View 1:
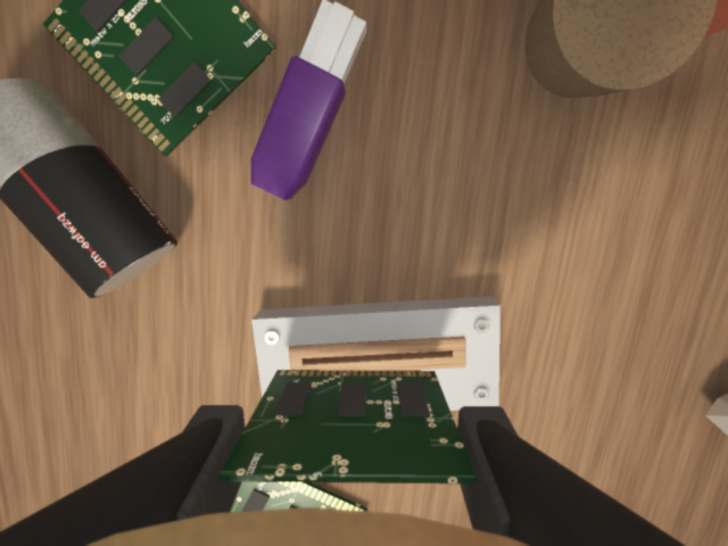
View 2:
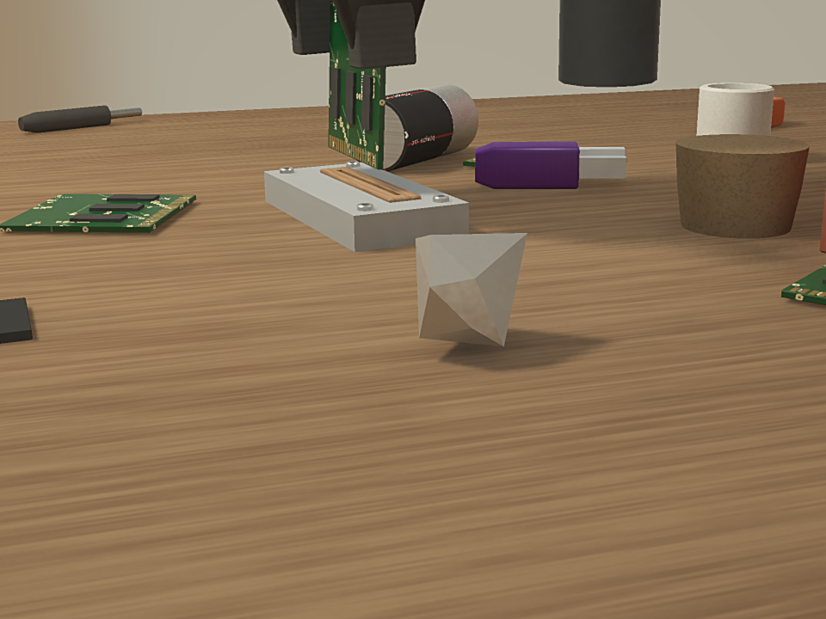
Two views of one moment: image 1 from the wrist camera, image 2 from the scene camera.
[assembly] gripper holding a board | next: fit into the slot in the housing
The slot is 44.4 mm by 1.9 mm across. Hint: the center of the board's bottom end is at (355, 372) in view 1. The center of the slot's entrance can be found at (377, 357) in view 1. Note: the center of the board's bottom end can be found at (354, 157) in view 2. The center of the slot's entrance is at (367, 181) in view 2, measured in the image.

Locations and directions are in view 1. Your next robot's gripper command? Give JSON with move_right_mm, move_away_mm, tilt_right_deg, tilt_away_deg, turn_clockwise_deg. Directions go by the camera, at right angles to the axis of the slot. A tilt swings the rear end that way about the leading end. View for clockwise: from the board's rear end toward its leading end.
{"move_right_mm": 6.1, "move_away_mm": -1.8, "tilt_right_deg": 0, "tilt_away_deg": 3, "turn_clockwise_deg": -4}
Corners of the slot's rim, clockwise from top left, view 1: (302, 358), (452, 350), (453, 356), (302, 364)
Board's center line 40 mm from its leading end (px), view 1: (348, 466)
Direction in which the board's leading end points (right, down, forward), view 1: [0.01, -0.17, 0.98]
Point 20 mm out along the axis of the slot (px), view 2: (365, 110)
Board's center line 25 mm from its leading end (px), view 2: (355, 69)
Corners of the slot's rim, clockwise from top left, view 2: (335, 169), (341, 169), (403, 194), (396, 195)
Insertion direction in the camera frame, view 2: [0.01, 0.95, 0.30]
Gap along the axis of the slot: 5.9 mm
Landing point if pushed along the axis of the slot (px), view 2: (354, 178)
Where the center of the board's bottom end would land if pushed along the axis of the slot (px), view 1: (356, 363)
